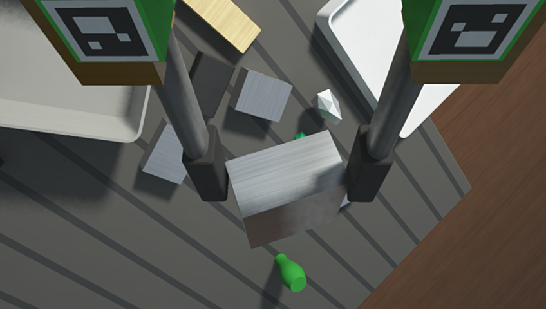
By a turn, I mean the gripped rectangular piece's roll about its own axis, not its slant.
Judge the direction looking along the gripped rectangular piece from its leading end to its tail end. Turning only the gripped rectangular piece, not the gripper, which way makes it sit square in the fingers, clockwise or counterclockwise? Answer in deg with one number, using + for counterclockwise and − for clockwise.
20

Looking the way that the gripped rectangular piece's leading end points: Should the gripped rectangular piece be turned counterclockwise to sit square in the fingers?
no

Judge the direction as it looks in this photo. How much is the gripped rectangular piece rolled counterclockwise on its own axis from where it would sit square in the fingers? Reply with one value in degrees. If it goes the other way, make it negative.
20
